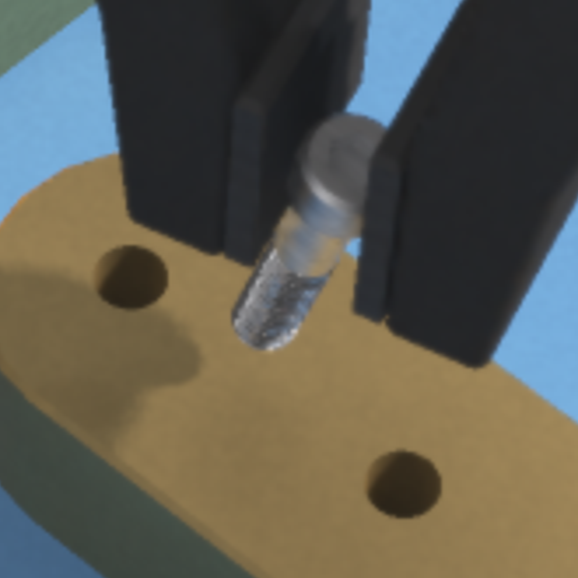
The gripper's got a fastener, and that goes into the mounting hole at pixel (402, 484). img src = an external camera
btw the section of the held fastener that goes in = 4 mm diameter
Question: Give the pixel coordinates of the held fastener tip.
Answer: (262, 322)

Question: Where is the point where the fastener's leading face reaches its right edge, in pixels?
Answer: (295, 330)

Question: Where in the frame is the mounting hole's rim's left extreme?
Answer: (364, 479)

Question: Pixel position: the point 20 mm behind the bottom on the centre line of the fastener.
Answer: (355, 162)

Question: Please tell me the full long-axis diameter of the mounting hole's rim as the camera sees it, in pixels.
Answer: 78 px

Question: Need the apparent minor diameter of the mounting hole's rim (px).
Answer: 67 px

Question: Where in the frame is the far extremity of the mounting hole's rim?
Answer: (406, 451)

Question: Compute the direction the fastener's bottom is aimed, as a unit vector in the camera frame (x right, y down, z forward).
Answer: [-0.24, 0.37, 0.90]

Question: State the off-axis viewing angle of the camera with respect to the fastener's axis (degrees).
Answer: 30 deg

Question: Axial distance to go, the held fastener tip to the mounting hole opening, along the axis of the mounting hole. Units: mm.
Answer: 5 mm

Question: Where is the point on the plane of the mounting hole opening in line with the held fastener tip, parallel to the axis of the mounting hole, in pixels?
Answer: (259, 365)

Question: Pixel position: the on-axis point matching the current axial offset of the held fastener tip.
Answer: (409, 443)

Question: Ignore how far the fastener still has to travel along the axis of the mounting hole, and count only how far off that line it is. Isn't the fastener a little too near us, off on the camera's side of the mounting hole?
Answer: No

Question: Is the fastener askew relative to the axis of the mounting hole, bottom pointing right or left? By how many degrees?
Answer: left, 12 deg

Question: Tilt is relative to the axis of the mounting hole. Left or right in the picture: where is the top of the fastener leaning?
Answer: Right

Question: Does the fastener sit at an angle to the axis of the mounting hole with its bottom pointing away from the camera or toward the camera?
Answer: away
